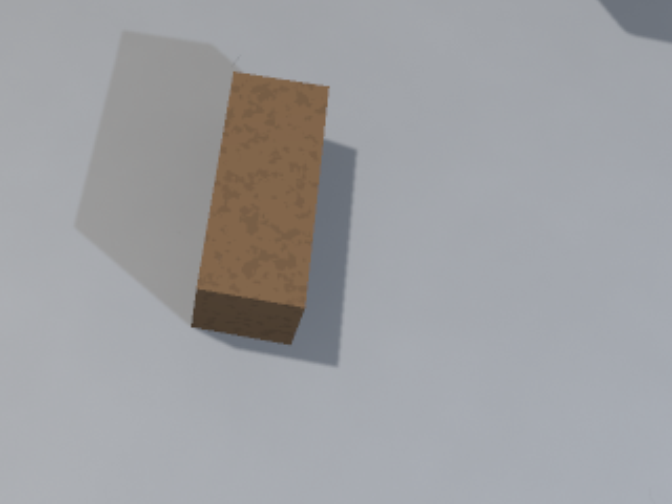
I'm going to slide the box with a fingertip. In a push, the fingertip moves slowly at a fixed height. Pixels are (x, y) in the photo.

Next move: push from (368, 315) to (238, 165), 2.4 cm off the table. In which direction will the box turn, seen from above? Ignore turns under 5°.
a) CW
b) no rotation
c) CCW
a
